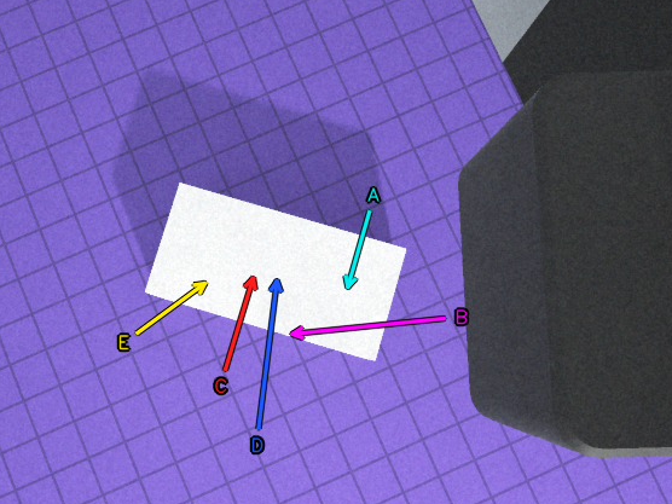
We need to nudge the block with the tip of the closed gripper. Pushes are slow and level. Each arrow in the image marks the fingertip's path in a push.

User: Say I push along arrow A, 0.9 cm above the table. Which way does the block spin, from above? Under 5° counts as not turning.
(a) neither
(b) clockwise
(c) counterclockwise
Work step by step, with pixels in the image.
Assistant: The push goes from (369, 211) to (347, 287).
In the image, it goes mostly down.
The center of mass is at (276, 274).
The push's line passes right of the center of mass.
Pushing down, right of the center of mass, turns it clockwise.
Answer: b
